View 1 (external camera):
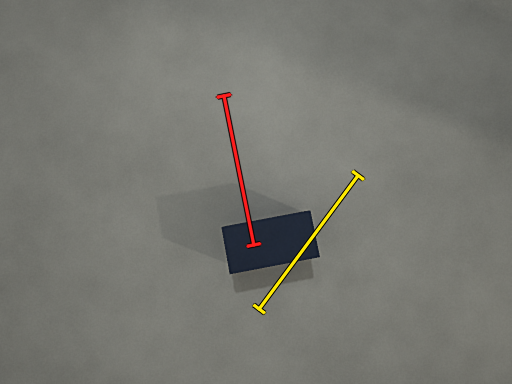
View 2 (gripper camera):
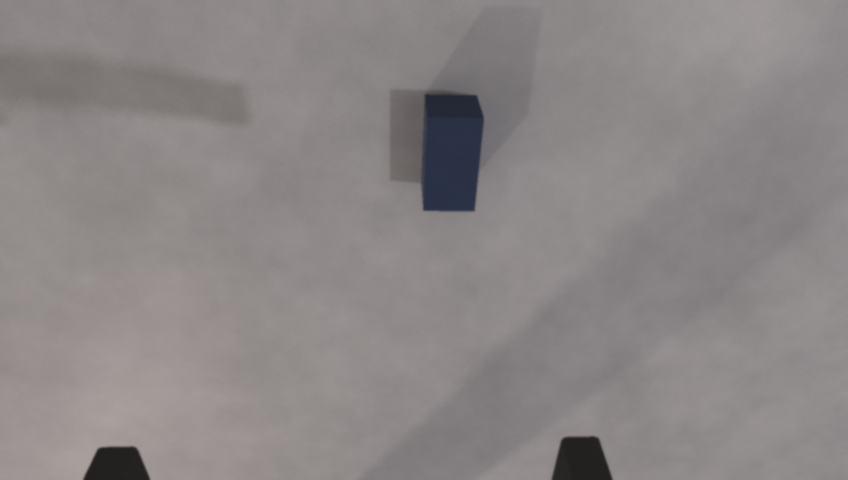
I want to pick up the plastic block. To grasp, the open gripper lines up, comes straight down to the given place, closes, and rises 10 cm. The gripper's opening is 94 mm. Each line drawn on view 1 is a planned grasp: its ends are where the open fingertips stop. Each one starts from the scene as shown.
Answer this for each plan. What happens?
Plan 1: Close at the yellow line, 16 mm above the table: It slips out as the fingers close.
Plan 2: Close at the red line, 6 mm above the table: A finger hits the plastic block on the way in.
